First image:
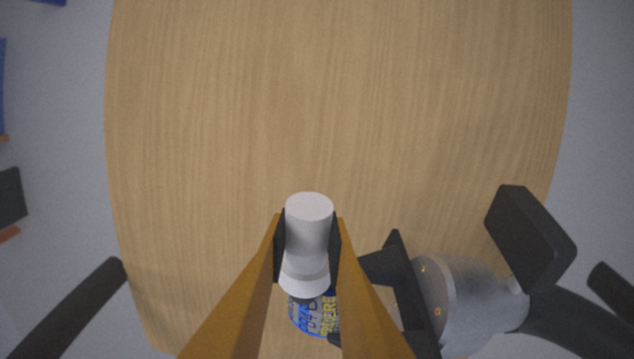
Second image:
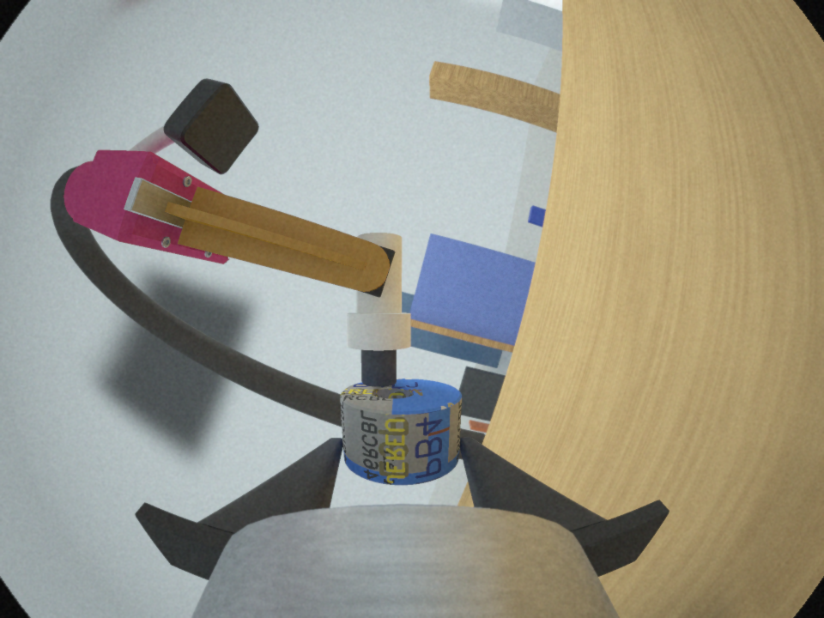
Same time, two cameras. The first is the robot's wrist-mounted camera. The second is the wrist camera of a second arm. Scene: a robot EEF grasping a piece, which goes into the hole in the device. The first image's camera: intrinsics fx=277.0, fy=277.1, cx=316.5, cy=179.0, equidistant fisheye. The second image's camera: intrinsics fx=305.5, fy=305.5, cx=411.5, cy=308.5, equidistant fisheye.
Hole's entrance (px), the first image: [329, 285]
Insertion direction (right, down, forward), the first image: [-0.07, 0.85, 0.52]
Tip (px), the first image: [303, 294]
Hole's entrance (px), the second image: [393, 392]
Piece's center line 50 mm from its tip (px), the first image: [308, 220]
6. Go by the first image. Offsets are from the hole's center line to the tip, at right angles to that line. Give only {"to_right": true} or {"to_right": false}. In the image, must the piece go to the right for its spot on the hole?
{"to_right": true}
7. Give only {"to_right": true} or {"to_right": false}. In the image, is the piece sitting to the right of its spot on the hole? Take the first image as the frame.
{"to_right": false}
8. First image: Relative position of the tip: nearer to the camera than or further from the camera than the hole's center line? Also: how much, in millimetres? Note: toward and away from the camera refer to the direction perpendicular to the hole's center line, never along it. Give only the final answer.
Nearer, 8 mm
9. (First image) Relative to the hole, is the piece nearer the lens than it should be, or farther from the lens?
Nearer
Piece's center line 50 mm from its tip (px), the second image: [379, 256]
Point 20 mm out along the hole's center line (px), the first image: [333, 261]
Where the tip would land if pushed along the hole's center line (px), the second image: [379, 382]
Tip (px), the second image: [379, 382]
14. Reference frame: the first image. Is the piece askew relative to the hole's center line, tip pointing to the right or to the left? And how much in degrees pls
0°
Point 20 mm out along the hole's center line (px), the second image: [393, 336]
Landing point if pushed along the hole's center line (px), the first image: [303, 294]
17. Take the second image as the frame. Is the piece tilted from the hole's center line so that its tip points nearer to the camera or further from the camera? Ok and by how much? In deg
0°
